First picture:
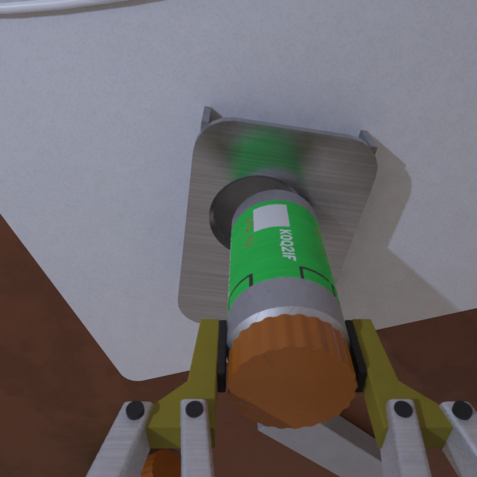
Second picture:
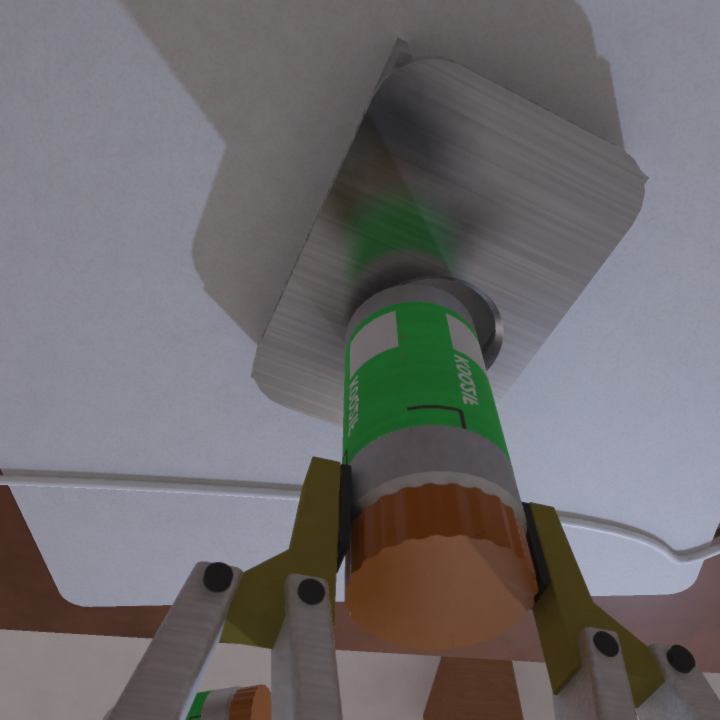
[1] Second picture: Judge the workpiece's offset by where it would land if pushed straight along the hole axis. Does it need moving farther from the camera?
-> Yes.
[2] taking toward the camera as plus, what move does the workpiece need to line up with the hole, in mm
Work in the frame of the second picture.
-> -4.4 mm
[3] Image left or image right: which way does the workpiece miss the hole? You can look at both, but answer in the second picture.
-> Image left
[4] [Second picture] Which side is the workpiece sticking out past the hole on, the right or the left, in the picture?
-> left
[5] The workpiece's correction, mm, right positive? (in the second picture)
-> 6.3 mm
